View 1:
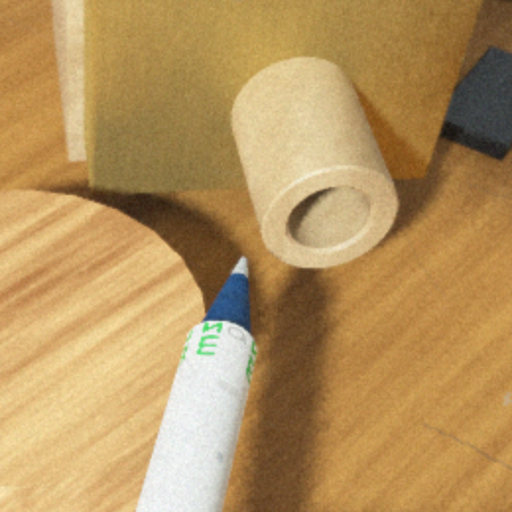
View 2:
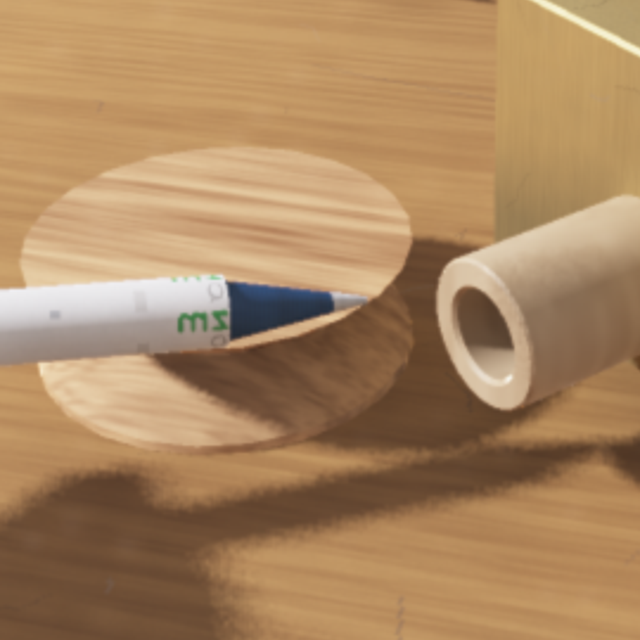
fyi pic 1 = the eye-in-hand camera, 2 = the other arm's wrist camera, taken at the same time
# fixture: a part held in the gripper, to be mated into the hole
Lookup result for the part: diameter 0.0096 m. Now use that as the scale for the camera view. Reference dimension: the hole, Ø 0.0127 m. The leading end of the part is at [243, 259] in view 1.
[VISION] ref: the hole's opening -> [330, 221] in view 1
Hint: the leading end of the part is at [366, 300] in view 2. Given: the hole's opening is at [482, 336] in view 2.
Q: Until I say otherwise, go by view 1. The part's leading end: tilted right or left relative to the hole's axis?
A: Right
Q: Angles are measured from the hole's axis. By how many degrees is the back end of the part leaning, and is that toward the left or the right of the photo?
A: 16.8°, toward the left.
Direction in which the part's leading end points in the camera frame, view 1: [0.25, -0.69, 0.68]
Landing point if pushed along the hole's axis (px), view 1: [234, 222]
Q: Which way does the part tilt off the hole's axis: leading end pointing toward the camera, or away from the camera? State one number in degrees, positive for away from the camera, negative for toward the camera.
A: 12.4
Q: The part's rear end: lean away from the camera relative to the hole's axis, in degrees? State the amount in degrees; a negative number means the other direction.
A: -12.4
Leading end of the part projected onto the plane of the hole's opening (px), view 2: [416, 280]
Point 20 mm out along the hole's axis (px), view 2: [353, 389]
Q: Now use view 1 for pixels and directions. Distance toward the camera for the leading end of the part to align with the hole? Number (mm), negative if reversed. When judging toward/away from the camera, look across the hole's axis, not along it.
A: -6.0
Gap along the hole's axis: 8.1 mm
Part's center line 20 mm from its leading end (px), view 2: [218, 311]
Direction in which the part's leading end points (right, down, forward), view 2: [0.97, -0.09, 0.24]
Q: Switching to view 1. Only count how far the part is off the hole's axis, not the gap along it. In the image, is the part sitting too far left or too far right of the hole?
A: Left
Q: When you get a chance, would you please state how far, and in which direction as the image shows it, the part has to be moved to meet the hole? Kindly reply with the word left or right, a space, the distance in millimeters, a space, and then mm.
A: right 13.8 mm
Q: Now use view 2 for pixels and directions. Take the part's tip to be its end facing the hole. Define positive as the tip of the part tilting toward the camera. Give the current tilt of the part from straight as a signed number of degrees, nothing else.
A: 12.5
